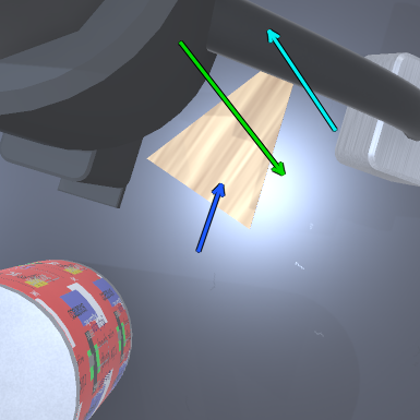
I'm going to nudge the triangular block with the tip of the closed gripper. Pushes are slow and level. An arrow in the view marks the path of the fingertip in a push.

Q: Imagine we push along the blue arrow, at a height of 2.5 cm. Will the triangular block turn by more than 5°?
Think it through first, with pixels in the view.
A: The push goes from [198, 250] to [221, 185].
In the view, it goes mostly up.
The center of mass is at [236, 144].
The push's line passes through the center of mass.
Pushing up, through the center of mass, slides it with almost no turn.
Answer: No
